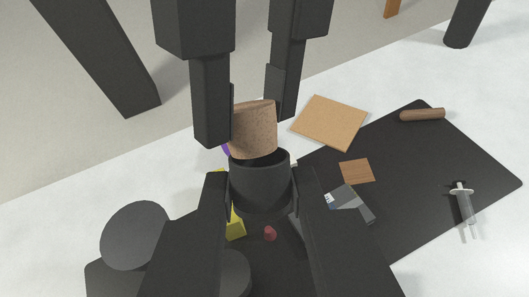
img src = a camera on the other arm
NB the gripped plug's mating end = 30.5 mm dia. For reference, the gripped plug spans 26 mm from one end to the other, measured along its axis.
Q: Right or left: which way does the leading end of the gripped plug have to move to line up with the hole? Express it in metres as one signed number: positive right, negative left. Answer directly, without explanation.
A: 0.0024
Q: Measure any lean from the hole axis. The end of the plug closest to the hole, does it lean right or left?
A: It leans right.
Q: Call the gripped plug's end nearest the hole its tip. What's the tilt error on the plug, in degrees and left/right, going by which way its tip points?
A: 7° right
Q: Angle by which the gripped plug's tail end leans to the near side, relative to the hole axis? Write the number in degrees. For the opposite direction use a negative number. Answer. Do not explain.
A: -3
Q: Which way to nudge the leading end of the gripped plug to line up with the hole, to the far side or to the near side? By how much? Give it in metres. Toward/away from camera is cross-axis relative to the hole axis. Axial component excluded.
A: 0.0033 m to the near side
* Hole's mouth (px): (259, 155)
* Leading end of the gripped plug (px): (254, 150)
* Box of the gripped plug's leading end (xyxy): [231, 142, 277, 159]
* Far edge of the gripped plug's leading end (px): (254, 143)
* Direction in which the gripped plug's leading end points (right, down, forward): [0.17, 0.93, 0.31]
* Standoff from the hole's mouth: 0.0021 m
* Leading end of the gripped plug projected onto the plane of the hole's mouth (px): (254, 153)
